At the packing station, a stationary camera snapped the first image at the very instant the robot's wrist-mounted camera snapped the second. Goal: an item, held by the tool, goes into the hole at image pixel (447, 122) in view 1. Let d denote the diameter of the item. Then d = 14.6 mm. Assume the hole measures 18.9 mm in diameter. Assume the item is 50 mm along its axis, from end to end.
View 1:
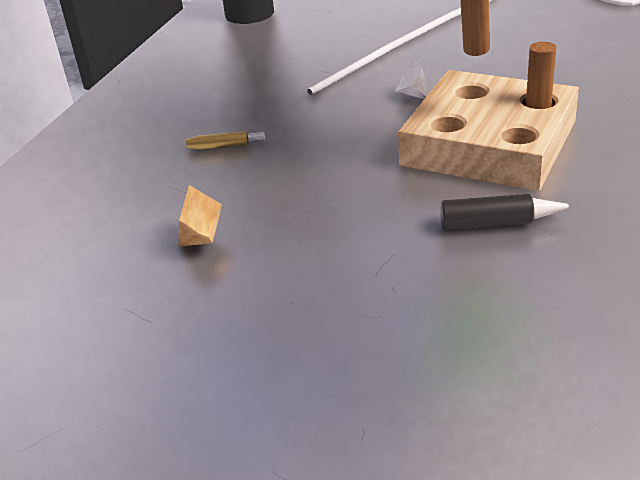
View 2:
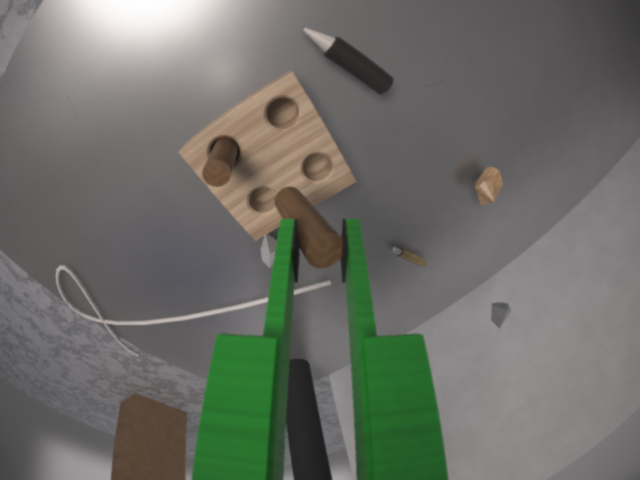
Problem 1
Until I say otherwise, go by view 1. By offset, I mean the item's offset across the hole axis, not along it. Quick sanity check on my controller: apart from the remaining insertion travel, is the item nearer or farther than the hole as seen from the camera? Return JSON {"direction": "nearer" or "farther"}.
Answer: {"direction": "farther"}
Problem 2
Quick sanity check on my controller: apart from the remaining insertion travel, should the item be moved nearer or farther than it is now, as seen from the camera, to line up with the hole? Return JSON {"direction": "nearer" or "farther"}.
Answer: {"direction": "nearer"}
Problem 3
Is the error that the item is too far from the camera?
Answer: Yes
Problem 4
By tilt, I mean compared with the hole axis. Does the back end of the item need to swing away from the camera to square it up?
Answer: Yes
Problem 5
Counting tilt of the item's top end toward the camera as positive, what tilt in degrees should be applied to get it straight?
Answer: -11°
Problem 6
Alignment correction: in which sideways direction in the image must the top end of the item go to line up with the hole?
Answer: Right
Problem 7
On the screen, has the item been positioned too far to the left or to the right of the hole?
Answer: It has been positioned too far to the right.
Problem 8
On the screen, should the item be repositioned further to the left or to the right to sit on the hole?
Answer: It should be repositioned further to the left.
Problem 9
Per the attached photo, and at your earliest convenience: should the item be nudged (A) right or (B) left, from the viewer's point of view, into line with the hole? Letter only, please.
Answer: B
